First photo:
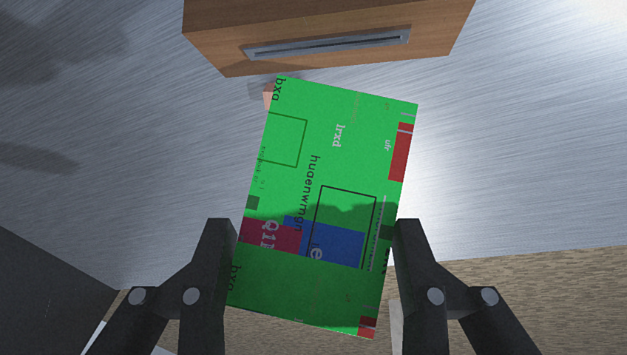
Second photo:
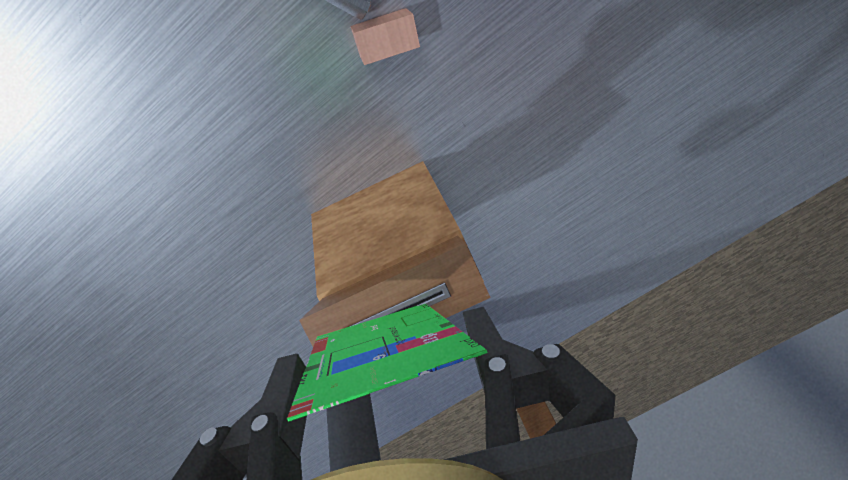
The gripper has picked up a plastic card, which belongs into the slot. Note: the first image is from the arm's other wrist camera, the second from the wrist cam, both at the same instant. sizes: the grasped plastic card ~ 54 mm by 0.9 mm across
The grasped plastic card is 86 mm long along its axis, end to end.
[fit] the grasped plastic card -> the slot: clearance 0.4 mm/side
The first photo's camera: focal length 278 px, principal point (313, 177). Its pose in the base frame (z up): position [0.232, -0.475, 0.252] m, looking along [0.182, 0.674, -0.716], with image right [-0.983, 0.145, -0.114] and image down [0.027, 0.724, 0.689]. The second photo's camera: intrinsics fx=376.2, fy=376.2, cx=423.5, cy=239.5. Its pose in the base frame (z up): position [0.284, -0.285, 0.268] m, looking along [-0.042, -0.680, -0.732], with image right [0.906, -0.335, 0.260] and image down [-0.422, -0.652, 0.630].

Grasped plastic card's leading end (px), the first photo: (347, 89)
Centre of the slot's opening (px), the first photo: (323, 46)
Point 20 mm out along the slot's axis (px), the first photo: (323, 97)
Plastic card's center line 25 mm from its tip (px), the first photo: (333, 153)
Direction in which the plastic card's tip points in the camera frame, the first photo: [0.22, -0.97, 0.09]
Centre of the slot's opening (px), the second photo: (395, 314)
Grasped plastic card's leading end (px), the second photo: (373, 320)
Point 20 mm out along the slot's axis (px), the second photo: (392, 326)
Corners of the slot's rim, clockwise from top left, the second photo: (348, 333), (440, 291), (442, 294), (350, 336)
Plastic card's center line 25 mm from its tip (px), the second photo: (376, 331)
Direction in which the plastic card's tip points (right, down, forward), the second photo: [-0.19, 0.02, 0.98]
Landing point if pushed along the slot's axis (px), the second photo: (376, 311)
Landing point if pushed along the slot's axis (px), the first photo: (346, 52)
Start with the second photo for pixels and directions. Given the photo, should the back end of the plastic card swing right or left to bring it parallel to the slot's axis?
Left
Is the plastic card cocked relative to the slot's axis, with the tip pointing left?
Yes
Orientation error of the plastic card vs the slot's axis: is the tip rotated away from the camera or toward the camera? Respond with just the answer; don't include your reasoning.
Away
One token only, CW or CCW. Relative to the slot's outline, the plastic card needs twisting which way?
CCW
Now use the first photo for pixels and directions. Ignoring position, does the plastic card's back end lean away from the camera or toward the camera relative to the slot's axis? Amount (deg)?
Away, 2°
